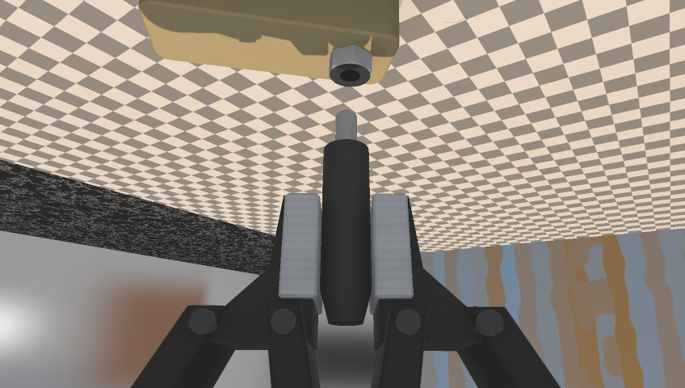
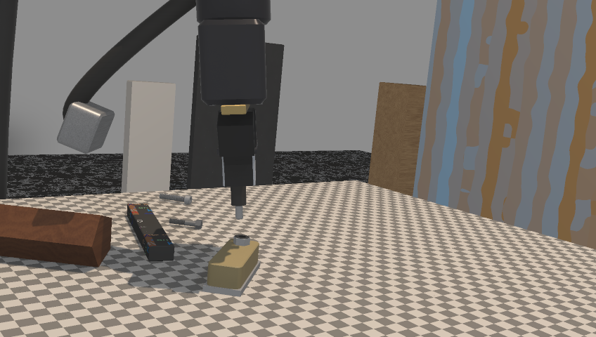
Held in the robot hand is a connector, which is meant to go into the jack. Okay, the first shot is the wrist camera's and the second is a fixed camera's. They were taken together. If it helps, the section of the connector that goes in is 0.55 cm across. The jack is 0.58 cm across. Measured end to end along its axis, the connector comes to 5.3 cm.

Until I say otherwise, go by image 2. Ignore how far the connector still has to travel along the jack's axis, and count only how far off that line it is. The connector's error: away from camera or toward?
Toward the camera.
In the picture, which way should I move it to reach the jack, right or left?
right
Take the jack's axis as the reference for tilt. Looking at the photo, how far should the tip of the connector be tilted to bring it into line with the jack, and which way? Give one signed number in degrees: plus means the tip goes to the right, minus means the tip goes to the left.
-7°
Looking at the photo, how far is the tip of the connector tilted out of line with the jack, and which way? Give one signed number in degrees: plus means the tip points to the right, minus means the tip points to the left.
7°
